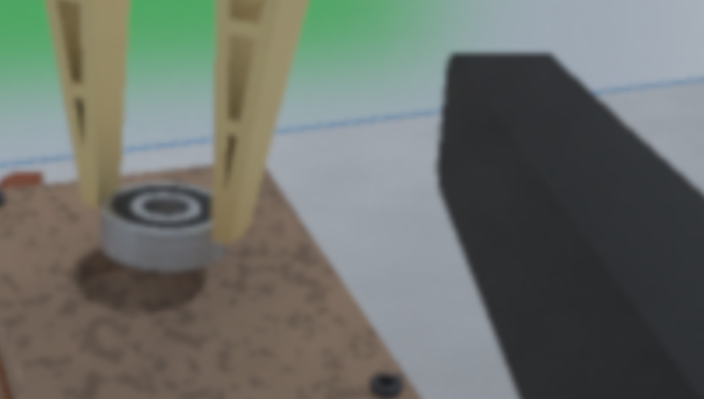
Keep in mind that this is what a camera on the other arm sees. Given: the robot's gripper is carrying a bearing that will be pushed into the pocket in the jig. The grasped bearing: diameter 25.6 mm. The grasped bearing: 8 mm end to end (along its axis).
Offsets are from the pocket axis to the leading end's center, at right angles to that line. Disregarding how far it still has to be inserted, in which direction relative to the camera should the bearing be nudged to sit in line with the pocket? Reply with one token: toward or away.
away

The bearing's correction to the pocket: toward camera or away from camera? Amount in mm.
Away from camera, 2.3 mm.

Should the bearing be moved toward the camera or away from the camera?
away from the camera

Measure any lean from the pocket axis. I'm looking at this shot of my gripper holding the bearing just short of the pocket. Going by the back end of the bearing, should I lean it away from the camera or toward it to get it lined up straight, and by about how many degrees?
Toward the camera, 8.4°

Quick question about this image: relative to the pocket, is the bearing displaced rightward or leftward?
It's displaced rightward.
